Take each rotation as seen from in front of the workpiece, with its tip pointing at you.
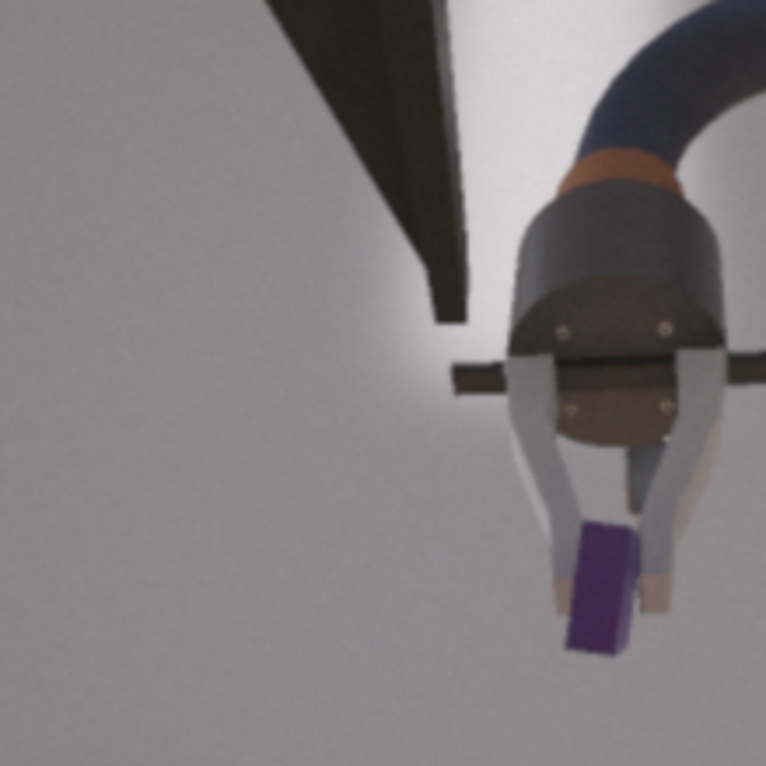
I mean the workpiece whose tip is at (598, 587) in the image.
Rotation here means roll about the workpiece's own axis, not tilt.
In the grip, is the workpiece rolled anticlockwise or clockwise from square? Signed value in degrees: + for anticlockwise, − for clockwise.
-9
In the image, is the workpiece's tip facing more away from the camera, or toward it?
Toward
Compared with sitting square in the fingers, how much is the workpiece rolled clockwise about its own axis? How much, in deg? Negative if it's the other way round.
9
